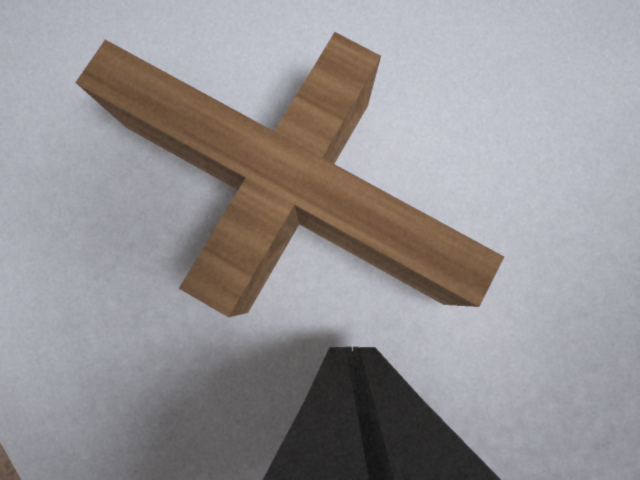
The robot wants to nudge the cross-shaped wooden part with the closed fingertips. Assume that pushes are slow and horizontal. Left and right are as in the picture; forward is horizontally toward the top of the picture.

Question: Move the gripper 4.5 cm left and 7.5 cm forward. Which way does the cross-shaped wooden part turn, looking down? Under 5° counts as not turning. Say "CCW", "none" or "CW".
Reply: CW

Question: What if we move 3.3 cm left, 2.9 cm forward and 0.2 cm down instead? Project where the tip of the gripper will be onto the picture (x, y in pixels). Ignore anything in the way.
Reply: (244, 273)

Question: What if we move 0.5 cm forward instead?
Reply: (351, 352)

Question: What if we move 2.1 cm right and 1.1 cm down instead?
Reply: (412, 365)
